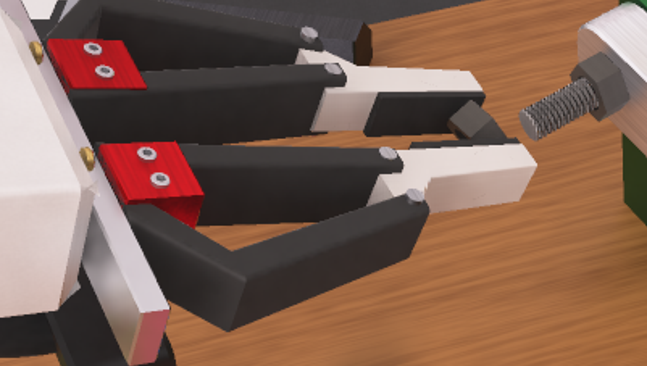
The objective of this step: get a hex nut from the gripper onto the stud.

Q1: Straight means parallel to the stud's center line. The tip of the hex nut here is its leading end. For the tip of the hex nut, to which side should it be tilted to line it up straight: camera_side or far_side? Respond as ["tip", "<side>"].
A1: ["tip", "far_side"]

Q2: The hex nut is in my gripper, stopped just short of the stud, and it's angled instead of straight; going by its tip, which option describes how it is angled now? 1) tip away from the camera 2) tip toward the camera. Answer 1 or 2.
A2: 2

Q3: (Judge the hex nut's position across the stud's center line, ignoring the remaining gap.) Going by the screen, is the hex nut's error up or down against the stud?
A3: The error is up on the screen.

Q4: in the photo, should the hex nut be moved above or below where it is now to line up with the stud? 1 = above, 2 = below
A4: 2

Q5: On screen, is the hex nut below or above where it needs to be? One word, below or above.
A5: above

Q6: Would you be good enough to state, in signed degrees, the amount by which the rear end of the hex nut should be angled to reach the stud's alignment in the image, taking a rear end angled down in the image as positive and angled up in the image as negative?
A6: -13.2°

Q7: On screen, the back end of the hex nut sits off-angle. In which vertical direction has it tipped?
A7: Down

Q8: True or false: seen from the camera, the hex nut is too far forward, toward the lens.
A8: False

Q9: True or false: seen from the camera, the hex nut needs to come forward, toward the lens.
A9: True
